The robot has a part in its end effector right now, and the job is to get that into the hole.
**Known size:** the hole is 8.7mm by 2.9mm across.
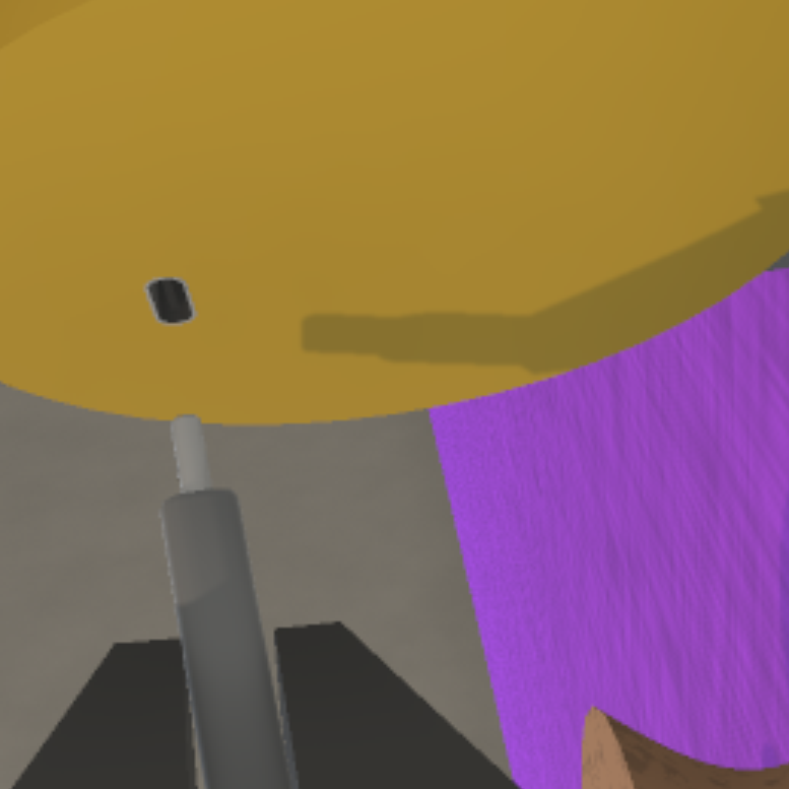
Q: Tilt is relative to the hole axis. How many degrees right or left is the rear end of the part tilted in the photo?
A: 4° right.
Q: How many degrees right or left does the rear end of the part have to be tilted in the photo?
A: 4° left.
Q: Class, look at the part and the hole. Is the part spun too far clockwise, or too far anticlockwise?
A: clockwise
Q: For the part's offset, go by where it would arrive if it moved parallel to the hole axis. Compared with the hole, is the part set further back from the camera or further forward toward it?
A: Further back
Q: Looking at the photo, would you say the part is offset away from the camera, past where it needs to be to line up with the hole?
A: Yes
